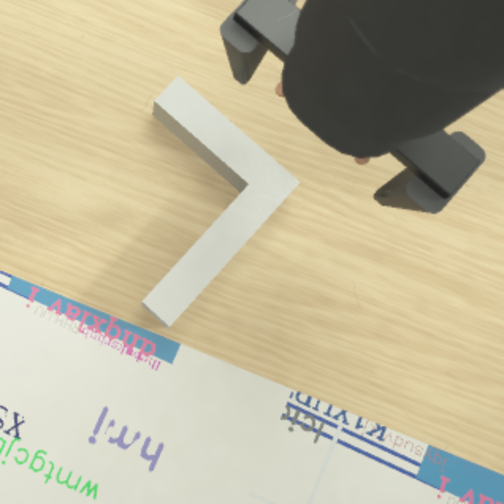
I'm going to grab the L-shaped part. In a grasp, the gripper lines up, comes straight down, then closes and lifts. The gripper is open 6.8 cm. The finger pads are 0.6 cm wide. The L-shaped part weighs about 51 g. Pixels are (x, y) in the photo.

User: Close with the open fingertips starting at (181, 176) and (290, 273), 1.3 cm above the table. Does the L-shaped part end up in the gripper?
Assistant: Yes.
